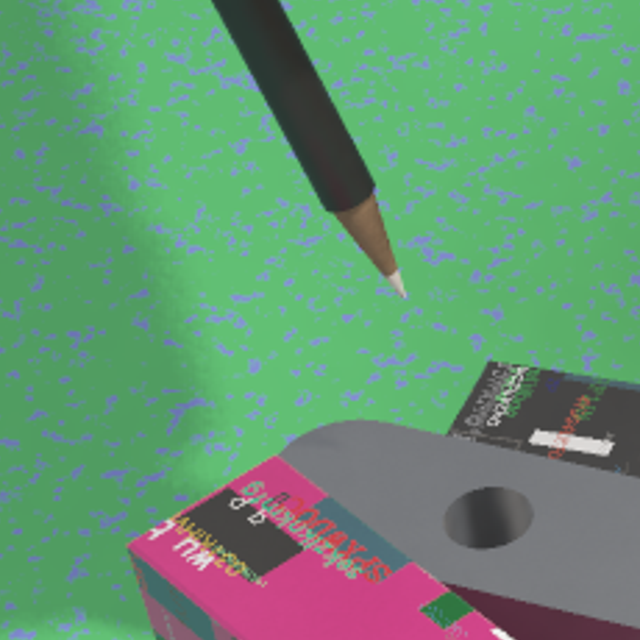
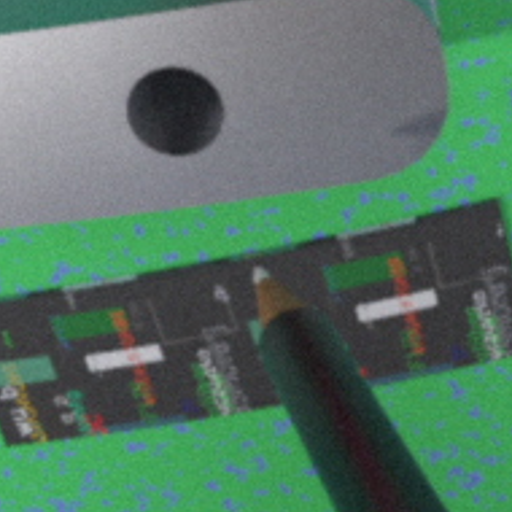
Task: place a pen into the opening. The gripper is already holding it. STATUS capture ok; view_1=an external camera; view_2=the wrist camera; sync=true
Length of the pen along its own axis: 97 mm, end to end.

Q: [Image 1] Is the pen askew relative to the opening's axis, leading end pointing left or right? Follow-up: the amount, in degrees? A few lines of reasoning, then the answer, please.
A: Leading end at [403, 296]
30 mm back along its center line: [307, 117]
If it were straight, that would be at [365, 115]
The difference has a component of 57.1 px left
At about 7.64 px/mm, that's 57.1 / 7.64 = 7.5 mm
Its rear end leans asin(7.5 / 30) = 14° that way, so its leading end points right
Answer: Right, 14 deg
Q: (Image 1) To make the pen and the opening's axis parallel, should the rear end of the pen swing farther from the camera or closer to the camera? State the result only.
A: Closer
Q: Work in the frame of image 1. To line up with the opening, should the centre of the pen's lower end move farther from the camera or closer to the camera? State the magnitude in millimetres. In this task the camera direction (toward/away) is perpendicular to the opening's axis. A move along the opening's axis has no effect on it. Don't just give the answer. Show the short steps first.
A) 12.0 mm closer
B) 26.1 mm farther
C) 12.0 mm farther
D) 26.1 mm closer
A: Image 1: leading end at [403, 296], opening at [488, 517]
Image 2: leading end at [257, 269], opening at [175, 112]
Let g be the gap along the axis, d the offset away from image 1's camera, and s the offset to the right in image 1
s ≈ -5.5 mm
In image 1 it looks 32.1 mm out along the axis: 0.75 g + 0.67 d + 0.01 s = 32.1
In image 2 it looks 13.2 mm across the axis (right is positive): 0.86 d - 0.52 s = 13.2
Solving: g = 32.1 mm, d = 12.0 mm
Answer: A
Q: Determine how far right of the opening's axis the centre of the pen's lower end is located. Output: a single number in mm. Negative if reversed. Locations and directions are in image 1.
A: -5.5
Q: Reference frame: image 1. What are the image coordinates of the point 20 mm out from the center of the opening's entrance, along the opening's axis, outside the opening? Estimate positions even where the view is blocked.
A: [467, 411]
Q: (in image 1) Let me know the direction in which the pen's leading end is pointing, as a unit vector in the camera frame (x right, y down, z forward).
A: [0.33, 0.67, 0.66]
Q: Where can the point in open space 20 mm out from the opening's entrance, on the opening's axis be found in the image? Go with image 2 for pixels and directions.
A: [157, 179]
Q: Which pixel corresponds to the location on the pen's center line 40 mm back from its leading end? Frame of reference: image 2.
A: [363, 463]
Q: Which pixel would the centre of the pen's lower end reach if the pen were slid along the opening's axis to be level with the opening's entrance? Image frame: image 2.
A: [268, 147]
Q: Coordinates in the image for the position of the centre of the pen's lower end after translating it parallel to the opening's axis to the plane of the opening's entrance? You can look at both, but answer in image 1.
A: [439, 470]
